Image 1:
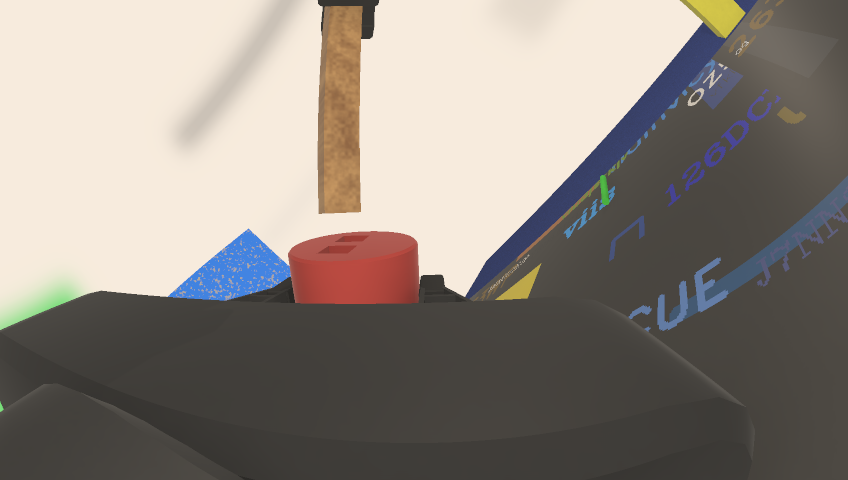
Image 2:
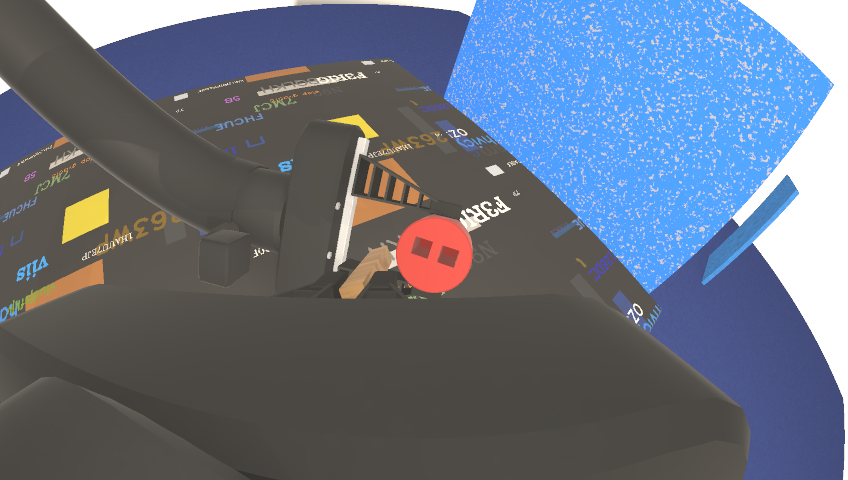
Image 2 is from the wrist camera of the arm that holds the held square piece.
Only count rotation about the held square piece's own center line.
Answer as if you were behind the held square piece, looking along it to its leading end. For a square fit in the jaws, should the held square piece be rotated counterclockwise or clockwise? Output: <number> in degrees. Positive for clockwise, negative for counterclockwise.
15

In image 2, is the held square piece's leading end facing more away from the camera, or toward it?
away
